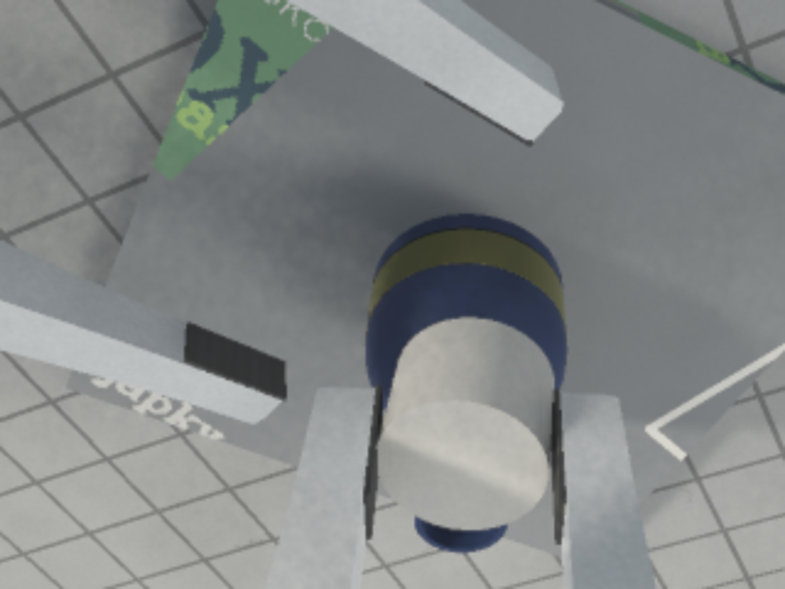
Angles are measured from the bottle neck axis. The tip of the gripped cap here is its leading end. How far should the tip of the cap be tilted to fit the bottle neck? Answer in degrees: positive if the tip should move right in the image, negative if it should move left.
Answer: -5°
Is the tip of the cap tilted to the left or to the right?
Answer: The tip is tilted to the right.
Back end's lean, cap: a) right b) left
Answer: b
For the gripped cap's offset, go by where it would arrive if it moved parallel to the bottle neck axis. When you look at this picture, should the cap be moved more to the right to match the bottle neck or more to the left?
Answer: left
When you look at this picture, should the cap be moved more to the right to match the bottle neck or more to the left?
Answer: left
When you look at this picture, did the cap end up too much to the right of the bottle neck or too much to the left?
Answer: right
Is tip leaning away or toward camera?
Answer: away
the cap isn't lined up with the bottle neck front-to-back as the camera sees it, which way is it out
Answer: forward, toward the camera
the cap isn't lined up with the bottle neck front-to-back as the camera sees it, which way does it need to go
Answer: back, away from the camera
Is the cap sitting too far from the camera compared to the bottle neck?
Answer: No
